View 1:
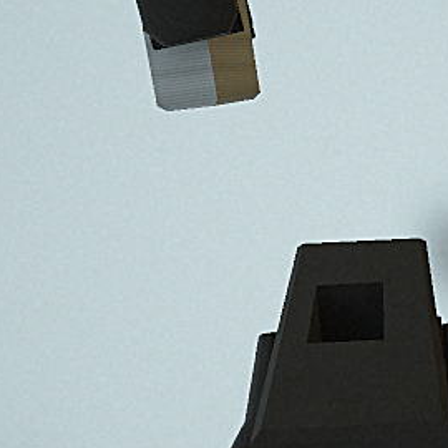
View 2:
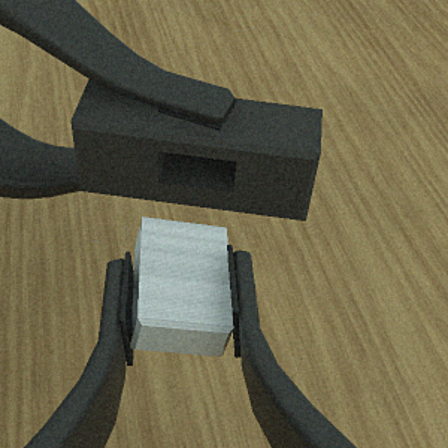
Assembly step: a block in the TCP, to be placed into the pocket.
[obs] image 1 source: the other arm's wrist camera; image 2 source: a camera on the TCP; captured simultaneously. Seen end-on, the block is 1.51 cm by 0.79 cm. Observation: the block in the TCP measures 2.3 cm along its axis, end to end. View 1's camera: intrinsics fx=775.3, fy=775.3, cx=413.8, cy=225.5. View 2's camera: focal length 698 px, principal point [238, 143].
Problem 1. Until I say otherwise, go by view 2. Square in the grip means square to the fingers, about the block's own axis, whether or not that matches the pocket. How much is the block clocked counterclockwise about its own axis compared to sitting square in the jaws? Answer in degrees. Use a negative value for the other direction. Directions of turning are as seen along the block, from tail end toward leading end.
-16
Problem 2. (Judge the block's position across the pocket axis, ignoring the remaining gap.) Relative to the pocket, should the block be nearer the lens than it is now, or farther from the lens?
Farther
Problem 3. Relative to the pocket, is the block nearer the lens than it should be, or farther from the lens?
Nearer
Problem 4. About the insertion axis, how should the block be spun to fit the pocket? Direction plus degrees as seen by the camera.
CCW 10°
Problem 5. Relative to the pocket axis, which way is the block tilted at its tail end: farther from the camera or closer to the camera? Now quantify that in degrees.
closer, 6°
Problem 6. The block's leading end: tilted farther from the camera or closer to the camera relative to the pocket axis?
farther
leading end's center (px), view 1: [213, 104]
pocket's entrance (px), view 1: [347, 310]
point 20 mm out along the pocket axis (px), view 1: [338, 179]
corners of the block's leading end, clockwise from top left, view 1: [167, 111], [211, 104], [253, 99], [214, 105]
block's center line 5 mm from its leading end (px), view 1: [206, 66]
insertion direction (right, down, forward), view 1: [0.03, 0.93, 0.37]
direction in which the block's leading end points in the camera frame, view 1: [0.12, 0.97, 0.20]
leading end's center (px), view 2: [180, 234]
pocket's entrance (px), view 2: [196, 172]
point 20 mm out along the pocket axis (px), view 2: [181, 241]
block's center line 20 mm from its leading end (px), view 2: [181, 327]
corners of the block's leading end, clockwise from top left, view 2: [146, 217], [220, 226], [212, 250], [140, 241]
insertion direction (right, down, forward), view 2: [0.11, -0.68, 0.72]
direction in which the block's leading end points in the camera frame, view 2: [-0.08, -0.63, 0.77]
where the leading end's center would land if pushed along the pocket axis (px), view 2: [205, 122]
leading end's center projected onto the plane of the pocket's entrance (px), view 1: [240, 311]
